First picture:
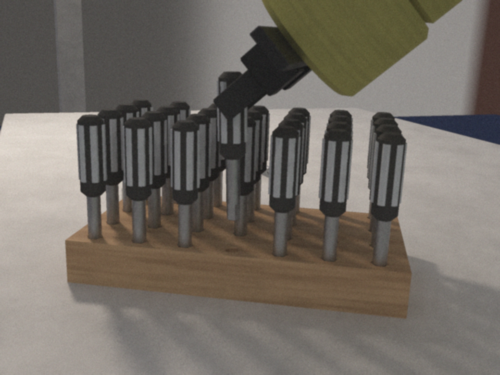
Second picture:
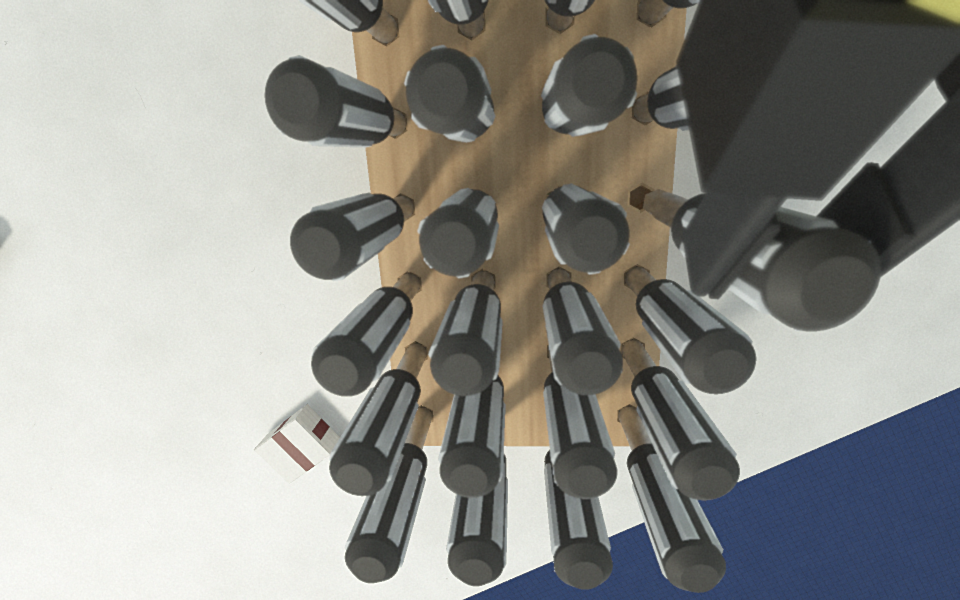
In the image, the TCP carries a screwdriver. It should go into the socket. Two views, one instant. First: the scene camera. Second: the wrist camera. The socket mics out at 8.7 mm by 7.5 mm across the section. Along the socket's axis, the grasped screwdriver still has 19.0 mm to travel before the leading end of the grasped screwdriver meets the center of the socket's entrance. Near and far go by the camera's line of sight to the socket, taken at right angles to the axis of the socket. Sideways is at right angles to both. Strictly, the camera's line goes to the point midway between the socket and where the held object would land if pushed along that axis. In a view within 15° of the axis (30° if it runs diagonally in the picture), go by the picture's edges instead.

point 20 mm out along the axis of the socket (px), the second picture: [658, 204]
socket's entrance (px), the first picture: [231, 249]
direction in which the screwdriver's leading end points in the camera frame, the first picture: [0.00, 0.97, 0.26]
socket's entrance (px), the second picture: [641, 197]

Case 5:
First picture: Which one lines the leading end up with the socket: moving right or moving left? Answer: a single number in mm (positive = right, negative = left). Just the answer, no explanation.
-1
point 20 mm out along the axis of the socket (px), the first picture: [232, 217]
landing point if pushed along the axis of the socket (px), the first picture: [232, 249]
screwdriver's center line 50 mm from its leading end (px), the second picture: [724, 235]

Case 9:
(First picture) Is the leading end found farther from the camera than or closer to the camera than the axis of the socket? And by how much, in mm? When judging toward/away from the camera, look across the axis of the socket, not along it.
0 mm
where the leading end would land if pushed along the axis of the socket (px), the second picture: [639, 196]
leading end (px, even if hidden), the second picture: [655, 202]
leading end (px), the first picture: [233, 219]

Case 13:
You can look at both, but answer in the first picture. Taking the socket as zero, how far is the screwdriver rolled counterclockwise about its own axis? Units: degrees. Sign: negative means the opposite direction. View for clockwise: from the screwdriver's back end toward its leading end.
-6

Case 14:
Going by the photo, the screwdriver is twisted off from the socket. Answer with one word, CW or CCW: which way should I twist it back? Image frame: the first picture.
CCW

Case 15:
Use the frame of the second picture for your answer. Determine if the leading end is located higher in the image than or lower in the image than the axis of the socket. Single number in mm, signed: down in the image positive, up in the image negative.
0
